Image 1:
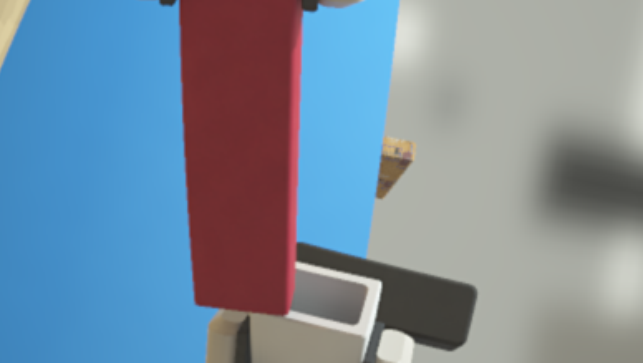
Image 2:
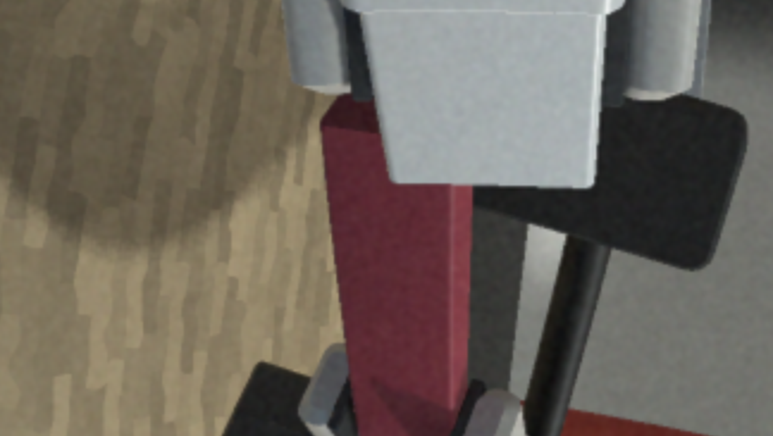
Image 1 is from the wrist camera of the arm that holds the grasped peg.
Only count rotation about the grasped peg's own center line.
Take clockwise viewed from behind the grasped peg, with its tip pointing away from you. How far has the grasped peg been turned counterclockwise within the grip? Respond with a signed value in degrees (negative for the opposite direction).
-7
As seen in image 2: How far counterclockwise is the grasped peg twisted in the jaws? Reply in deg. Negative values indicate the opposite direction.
7
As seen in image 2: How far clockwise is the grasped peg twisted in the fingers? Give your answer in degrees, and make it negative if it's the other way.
-7
